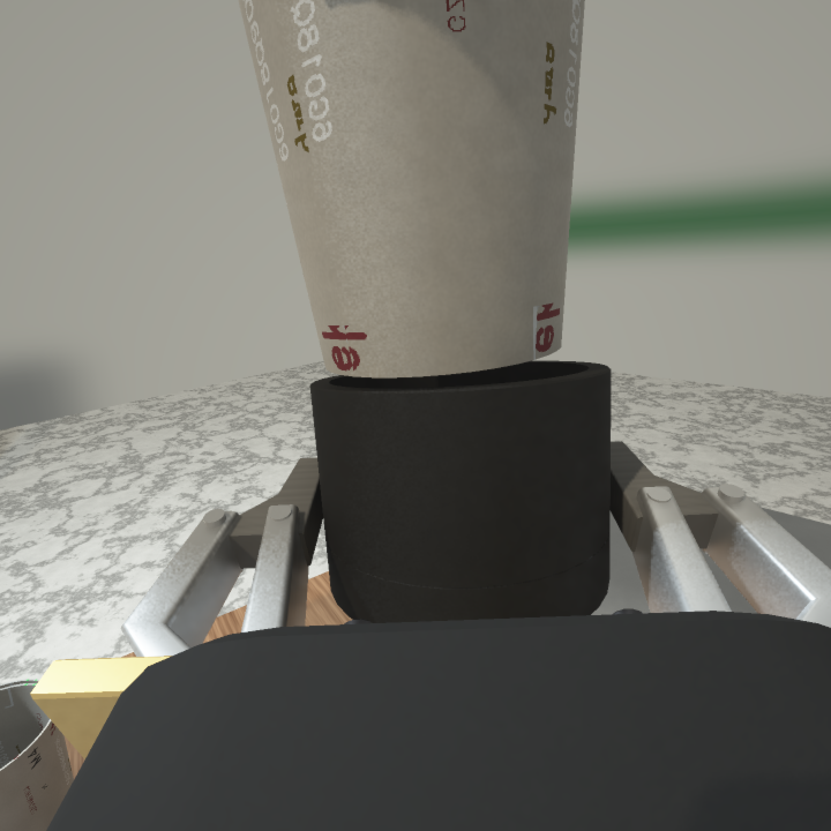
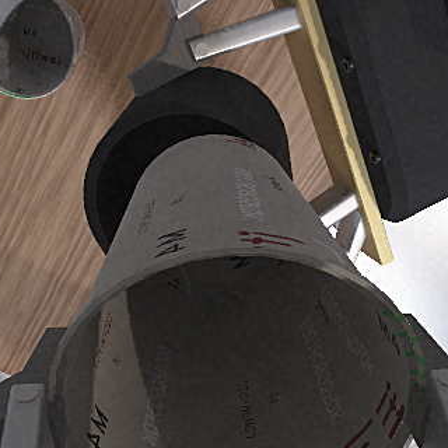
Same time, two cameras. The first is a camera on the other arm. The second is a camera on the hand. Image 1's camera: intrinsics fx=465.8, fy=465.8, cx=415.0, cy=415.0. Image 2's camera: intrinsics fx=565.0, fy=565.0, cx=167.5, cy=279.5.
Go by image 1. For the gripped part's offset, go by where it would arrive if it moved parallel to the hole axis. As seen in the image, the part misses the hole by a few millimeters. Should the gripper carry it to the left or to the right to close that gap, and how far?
To the right, 3.3 mm
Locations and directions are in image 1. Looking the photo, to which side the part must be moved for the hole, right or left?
Right
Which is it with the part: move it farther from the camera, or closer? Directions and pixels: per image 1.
Move it farther from the camera, 8.7 mm.
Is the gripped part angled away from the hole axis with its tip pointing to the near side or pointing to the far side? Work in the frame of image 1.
Far side
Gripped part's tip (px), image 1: (440, 352)
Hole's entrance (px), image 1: (455, 372)
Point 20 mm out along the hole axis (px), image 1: (451, 290)
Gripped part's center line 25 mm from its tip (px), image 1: (431, 236)
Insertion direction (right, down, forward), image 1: [0.06, 0.98, 0.17]
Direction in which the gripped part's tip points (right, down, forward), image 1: [0.10, 0.96, 0.28]
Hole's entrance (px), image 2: (186, 207)
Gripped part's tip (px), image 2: (212, 214)
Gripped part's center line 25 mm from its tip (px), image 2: (216, 250)
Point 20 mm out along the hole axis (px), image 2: (178, 234)
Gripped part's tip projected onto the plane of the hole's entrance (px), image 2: (214, 207)
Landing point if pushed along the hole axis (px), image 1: (442, 376)
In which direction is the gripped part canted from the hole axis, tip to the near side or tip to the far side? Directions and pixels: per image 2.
Far side
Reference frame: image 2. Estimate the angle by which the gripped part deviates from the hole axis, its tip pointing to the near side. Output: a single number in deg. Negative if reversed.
-2
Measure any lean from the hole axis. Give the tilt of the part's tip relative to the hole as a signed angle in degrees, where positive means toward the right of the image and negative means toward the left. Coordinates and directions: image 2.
-6°
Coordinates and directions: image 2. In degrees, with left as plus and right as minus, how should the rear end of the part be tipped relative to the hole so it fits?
+6°
